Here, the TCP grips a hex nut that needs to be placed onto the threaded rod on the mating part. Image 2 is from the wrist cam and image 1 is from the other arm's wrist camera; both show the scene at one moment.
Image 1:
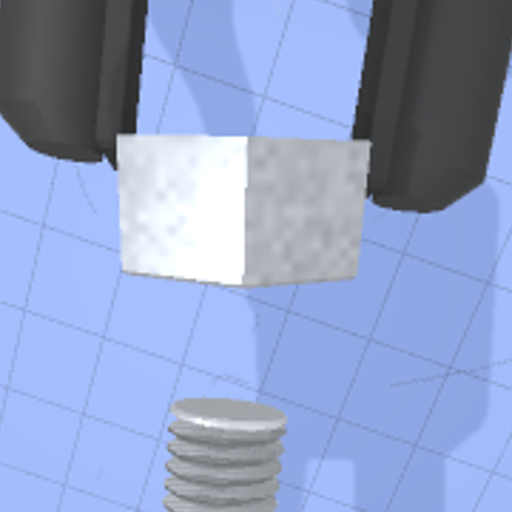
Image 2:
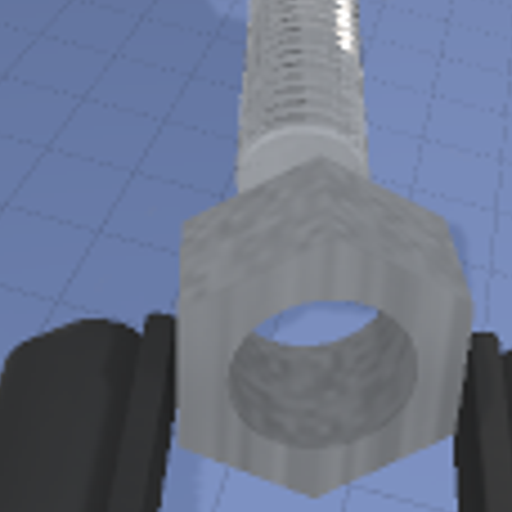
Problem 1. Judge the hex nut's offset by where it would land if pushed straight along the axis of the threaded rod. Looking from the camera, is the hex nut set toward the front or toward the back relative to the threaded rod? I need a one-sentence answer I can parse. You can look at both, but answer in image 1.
It is set toward the front.
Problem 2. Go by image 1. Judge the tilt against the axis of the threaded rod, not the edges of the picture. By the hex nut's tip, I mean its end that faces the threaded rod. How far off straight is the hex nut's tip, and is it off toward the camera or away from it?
9°, away from the camera
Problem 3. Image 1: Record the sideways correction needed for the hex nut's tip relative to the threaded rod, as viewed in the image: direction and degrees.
Left, 4°
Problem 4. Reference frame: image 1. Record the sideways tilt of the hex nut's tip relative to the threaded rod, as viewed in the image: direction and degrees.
Right, 4°
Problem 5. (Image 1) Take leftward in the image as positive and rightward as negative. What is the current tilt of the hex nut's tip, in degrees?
-4°
